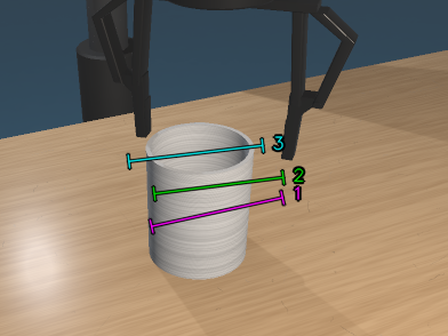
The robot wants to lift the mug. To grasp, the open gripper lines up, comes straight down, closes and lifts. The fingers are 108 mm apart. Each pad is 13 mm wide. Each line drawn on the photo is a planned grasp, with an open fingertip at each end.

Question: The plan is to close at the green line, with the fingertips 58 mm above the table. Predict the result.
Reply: A finger hits the mug on the way in.
